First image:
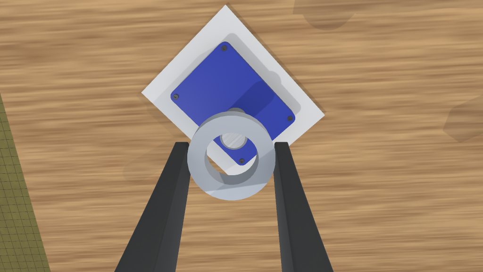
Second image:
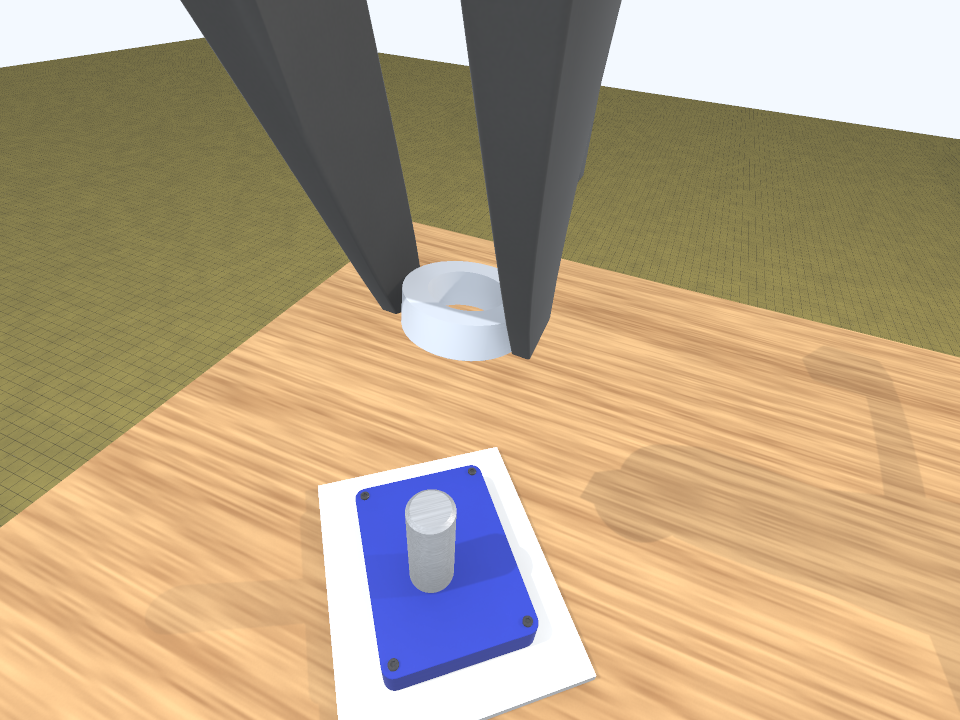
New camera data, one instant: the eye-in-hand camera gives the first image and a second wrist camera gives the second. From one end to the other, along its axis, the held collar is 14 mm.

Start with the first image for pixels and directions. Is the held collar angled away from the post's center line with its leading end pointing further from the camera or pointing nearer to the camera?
further
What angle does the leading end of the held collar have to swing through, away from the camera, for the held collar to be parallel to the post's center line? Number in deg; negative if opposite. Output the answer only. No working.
-5
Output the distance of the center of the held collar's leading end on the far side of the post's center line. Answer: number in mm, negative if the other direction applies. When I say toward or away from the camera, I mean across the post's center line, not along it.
-21.0
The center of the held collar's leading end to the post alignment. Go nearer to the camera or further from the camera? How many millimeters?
21.0 mm further
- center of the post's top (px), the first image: (233, 137)
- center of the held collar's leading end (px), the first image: (231, 151)
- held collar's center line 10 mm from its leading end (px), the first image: (231, 157)
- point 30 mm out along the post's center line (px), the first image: (232, 150)
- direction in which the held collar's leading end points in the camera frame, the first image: [-0.02, -0.23, 0.97]
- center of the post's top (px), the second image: (430, 508)
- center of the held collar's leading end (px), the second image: (463, 324)
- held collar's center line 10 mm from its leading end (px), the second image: (466, 299)
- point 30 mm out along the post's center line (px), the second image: (430, 465)
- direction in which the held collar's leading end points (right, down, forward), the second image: [-0.12, 0.79, 0.60]
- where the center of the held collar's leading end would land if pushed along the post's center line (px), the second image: (457, 474)
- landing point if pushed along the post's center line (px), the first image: (235, 111)
